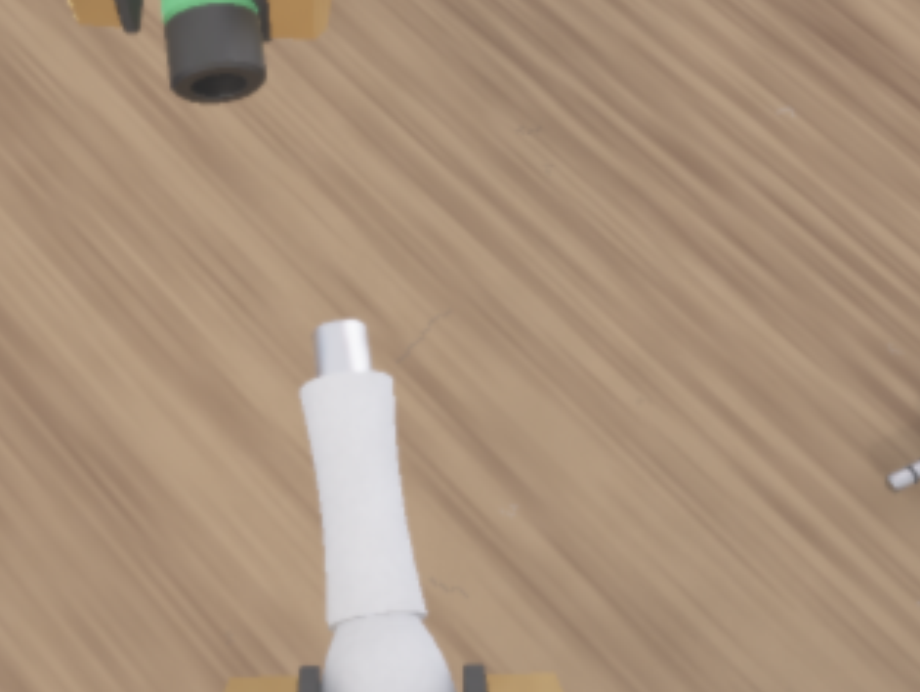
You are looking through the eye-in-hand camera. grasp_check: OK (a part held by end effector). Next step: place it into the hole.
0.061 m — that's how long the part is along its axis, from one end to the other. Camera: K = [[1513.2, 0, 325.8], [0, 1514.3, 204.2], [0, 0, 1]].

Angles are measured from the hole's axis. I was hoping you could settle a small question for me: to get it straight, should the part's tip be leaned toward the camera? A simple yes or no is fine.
Yes
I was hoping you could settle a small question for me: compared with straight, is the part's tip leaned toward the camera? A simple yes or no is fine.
No
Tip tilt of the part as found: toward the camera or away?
As found, the tip is tilted 6.7° away from the camera.
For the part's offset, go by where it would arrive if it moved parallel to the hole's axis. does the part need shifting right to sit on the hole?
no
